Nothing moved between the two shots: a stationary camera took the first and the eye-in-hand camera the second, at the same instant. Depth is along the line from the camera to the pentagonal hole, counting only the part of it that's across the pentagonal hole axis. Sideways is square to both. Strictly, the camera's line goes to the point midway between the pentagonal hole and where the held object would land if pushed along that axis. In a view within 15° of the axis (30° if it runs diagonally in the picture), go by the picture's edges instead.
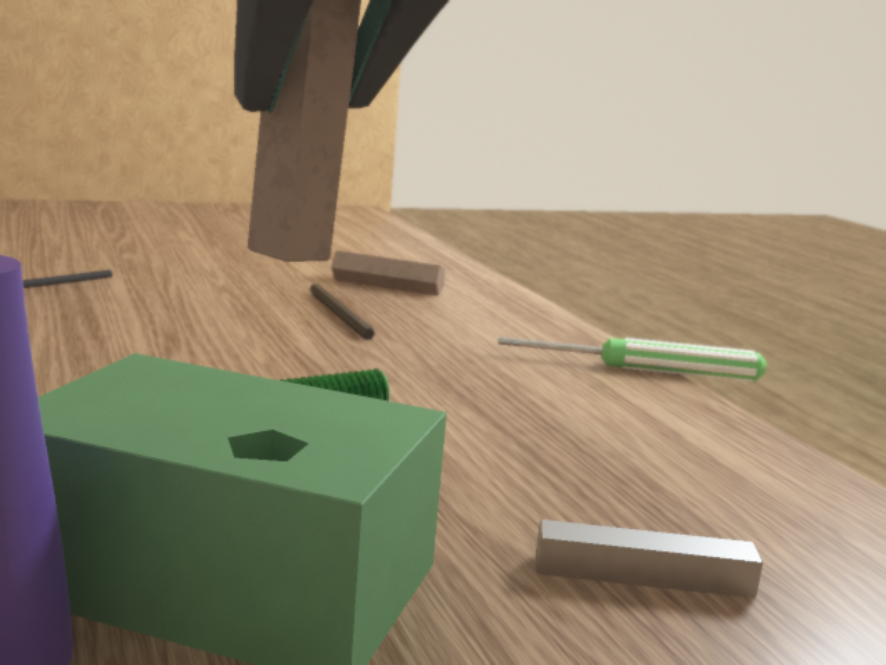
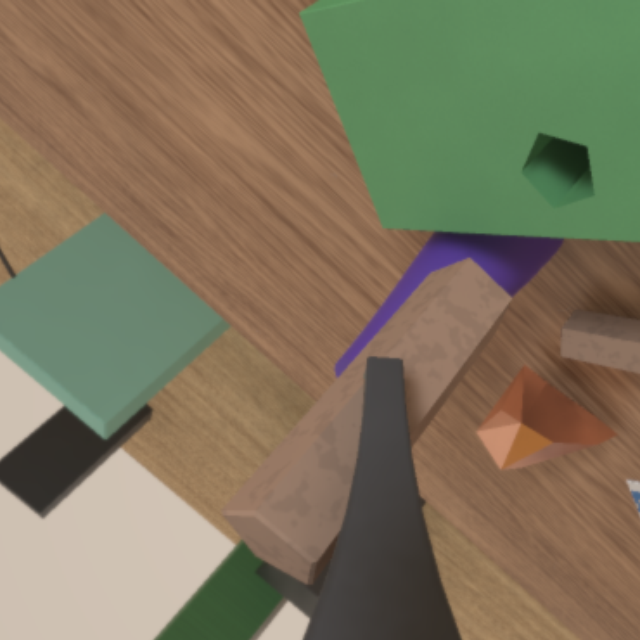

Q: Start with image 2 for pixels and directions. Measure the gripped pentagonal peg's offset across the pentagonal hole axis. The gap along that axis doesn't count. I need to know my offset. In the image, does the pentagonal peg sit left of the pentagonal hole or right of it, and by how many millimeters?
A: Right of it, 3.3 mm
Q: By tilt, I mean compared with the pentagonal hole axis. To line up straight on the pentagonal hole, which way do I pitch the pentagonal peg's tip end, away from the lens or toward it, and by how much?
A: Toward the lens, 3°
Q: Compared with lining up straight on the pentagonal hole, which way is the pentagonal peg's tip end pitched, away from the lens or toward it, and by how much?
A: Away from the lens, 3°
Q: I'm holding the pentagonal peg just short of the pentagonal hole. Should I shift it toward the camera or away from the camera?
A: I should shift it away from the camera.
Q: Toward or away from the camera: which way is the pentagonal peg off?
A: Toward the camera
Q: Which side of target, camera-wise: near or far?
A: Near.
